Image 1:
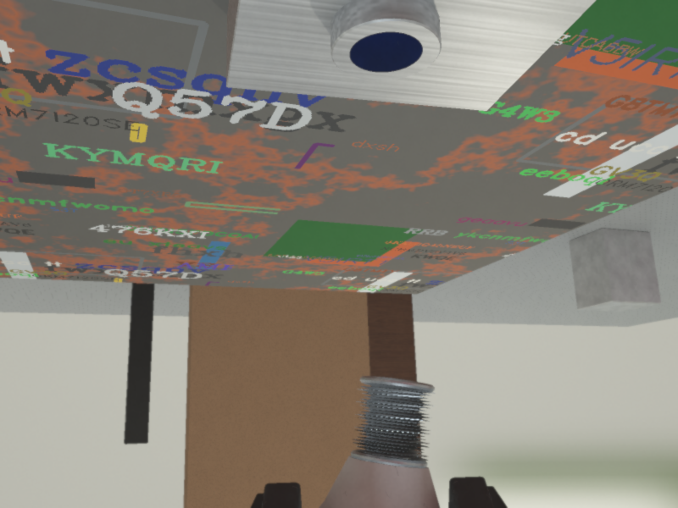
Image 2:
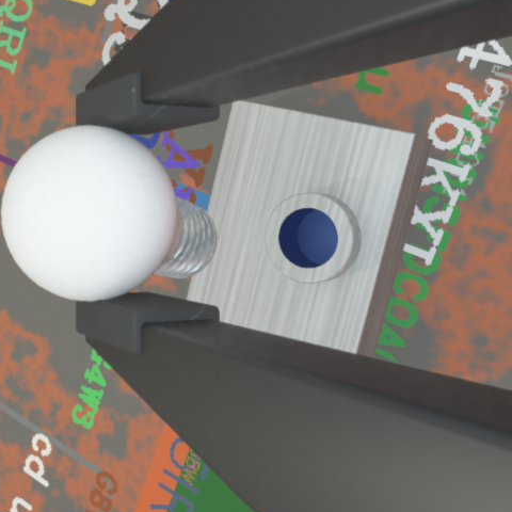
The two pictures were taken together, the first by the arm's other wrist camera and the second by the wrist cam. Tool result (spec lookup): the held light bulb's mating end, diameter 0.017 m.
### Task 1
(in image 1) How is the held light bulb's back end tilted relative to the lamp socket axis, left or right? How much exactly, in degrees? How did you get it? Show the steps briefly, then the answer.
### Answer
Leading end at (397,380)
20 mm back along its center line: (386,476)
If it were straight, that would be at (402,477)
The difference has a component of 15.7 px left
At about 4.77 px/mm, that's 15.7 / 4.77 = 3.3 mm
Its back end leans asin(3.3 / 20) = 9° that way, so its leading end points right
Final answer: Left, 9°
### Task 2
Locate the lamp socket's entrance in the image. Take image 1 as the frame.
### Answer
(386,53)
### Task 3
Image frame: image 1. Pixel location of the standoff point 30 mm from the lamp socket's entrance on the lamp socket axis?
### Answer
(392,165)
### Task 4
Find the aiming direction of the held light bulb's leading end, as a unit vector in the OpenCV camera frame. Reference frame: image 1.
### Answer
[0.13, -0.96, 0.23]
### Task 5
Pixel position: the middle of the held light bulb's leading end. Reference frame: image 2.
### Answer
(183,240)
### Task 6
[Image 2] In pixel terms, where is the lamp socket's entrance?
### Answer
(307,238)
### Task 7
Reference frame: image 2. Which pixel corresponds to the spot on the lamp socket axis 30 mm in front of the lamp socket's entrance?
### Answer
(270,240)
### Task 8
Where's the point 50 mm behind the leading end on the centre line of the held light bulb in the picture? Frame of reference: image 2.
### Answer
(44,200)
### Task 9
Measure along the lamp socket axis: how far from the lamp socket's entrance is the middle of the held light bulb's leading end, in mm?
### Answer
80.2 mm
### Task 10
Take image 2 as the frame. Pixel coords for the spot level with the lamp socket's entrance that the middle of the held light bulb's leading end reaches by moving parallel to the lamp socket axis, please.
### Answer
(307,233)
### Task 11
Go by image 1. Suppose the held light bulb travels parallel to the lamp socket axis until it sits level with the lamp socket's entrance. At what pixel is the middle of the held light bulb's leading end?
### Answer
(380,53)
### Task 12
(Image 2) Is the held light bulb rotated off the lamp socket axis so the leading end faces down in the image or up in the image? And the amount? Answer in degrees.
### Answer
Down, 9°
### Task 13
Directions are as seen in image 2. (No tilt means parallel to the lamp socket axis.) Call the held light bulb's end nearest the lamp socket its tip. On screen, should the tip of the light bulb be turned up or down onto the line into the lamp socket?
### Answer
up
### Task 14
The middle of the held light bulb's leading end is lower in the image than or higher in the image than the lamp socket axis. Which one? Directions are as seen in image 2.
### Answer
Higher
